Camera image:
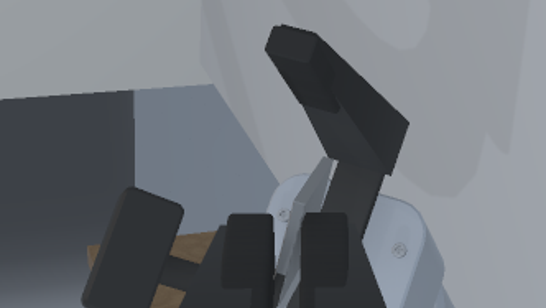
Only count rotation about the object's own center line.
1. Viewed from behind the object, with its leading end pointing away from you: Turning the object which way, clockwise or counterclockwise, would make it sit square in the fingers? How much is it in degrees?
Counterclockwise, 15.2°

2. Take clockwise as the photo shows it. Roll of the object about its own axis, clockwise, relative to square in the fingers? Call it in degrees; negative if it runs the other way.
15.2
